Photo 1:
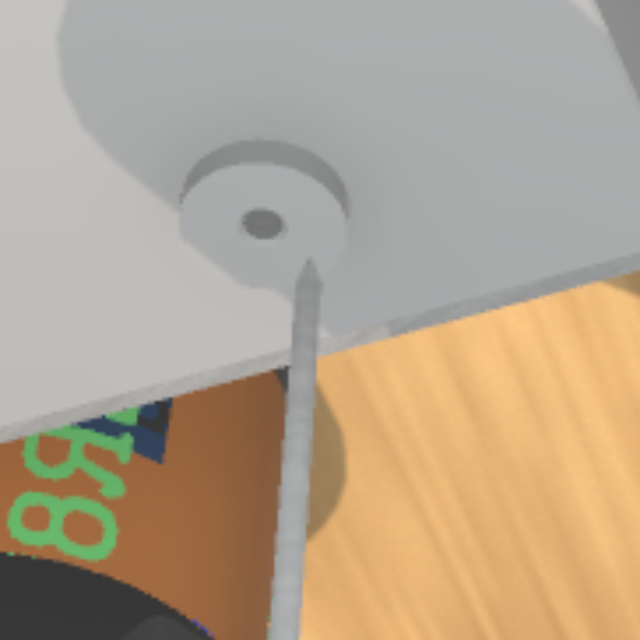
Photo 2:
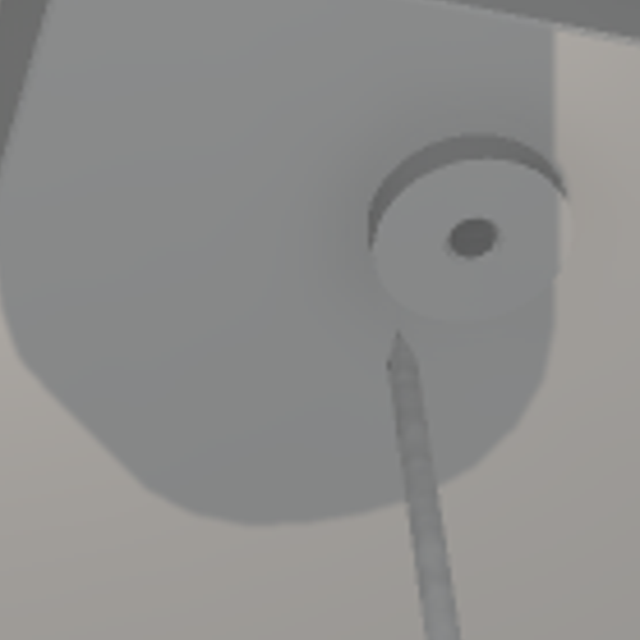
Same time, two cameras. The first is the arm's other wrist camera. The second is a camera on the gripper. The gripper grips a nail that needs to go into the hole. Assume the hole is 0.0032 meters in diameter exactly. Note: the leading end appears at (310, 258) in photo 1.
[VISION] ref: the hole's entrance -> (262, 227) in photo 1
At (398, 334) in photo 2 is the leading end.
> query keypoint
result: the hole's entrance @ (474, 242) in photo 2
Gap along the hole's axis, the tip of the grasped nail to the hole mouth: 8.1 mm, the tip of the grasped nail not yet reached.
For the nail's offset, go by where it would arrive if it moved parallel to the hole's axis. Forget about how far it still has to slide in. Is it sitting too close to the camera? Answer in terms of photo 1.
Yes
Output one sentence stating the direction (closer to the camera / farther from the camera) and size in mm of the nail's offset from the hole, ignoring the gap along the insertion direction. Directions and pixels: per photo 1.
The nail is 4.9 mm closer to the camera.
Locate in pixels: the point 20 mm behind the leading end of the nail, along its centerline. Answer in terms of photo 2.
(432, 567)
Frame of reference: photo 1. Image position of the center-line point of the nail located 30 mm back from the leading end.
(289, 563)
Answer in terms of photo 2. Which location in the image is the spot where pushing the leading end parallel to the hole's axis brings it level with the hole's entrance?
(380, 256)
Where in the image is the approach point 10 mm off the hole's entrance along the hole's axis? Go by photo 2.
(501, 337)
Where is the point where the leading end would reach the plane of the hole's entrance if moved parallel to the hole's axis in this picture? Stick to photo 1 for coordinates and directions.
(317, 187)
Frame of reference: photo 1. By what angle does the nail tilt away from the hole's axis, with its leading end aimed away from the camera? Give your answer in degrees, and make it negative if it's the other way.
2
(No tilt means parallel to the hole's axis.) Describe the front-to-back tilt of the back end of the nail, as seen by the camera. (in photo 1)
Leaning toward the camera
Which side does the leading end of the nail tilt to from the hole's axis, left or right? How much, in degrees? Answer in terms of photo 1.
Left, 1°
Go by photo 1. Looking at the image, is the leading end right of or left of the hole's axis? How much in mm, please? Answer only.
Right, 3.9 mm
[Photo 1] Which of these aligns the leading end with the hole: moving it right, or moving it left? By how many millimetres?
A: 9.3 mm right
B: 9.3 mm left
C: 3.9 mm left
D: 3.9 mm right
C
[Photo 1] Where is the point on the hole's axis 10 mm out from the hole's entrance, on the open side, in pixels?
(251, 316)
